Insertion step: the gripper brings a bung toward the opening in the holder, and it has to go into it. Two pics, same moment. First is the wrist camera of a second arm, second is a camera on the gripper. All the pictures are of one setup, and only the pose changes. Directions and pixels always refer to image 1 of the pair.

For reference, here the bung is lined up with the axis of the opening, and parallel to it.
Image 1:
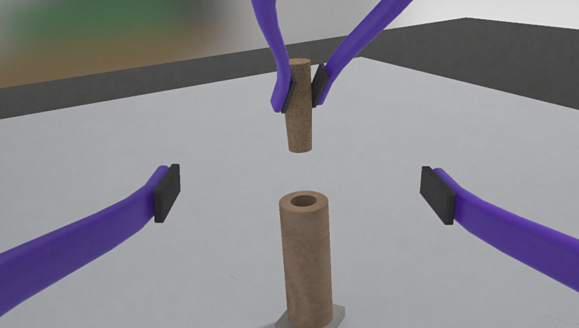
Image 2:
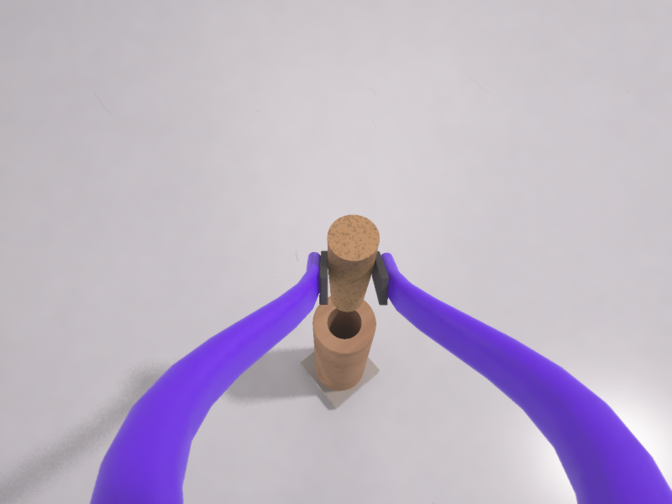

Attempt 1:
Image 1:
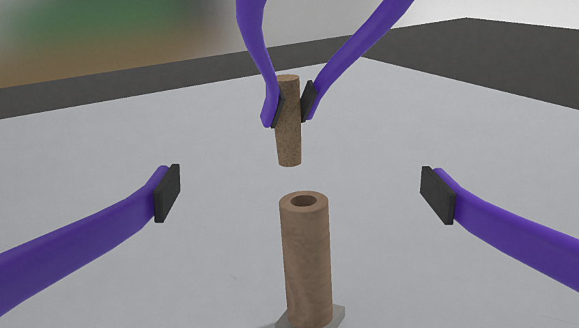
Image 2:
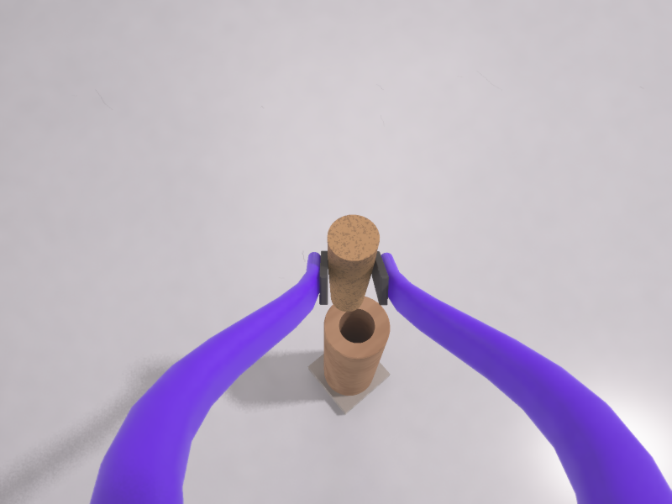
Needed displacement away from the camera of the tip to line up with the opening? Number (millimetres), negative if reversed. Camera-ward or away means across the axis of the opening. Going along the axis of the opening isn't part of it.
-2
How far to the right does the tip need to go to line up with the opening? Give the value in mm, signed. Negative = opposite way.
5
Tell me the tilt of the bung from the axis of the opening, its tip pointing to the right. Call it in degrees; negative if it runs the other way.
0.0
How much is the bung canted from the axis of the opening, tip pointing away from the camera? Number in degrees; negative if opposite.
0.0
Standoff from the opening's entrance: 20 mm
